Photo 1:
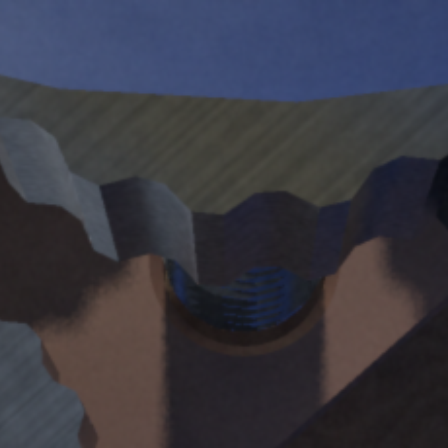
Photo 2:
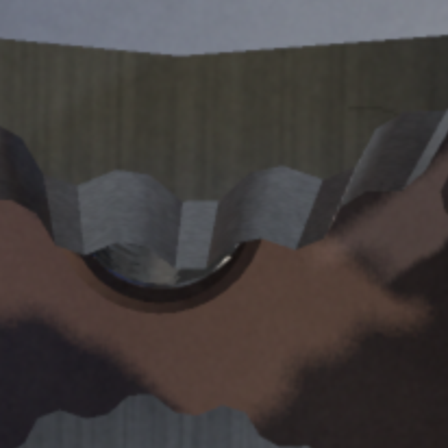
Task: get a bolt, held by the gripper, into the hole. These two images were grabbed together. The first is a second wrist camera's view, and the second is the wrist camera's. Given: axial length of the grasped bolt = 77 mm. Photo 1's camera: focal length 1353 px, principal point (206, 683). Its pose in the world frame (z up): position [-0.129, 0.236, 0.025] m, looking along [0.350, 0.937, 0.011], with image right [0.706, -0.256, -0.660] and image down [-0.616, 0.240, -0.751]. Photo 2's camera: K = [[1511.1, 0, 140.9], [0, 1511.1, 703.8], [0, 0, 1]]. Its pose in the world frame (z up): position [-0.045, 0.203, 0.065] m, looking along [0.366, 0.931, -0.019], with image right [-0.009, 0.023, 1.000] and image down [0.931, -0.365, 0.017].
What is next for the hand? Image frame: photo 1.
It's lined up and straight, so push it straight in.
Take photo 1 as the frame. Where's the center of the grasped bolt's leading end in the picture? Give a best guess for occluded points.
(244, 255)
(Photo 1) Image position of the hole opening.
(244, 260)
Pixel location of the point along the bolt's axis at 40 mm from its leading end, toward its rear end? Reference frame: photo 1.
(245, 106)
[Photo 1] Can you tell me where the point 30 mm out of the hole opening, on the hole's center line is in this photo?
(248, 167)
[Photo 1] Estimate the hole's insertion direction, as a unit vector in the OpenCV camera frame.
[0.02, 0.00, 1.00]
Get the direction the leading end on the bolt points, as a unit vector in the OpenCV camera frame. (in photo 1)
[0.03, 0.03, 1.00]
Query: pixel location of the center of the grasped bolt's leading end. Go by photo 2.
(161, 202)
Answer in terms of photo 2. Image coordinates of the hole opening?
(160, 206)
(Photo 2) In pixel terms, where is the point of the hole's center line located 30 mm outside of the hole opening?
(158, 99)
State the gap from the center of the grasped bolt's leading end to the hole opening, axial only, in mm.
1.5 mm
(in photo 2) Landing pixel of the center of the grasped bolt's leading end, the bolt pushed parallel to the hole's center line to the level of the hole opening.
(161, 207)
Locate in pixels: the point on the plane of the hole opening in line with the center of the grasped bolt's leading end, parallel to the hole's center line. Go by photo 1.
(243, 259)
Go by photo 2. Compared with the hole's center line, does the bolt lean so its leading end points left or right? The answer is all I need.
left
